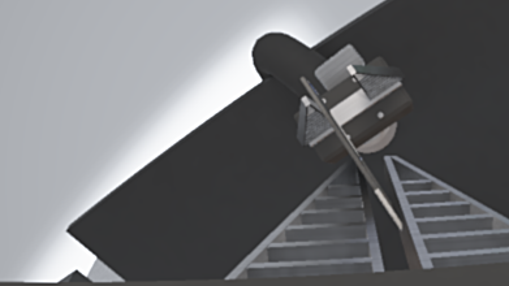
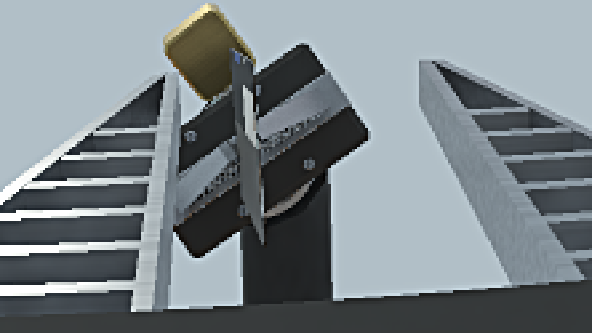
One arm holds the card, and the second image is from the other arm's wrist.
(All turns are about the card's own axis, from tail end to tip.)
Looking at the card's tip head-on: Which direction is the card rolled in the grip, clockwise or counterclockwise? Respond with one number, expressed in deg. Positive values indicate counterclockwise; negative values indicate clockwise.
-31

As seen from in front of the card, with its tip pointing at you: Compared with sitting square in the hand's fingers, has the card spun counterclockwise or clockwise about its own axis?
Clockwise
